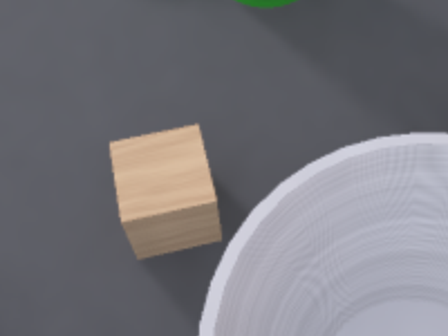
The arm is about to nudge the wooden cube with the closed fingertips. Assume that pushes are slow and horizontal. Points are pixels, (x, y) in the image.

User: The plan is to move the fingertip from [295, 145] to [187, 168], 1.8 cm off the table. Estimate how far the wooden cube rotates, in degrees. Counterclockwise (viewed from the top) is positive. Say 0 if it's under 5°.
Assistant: 33
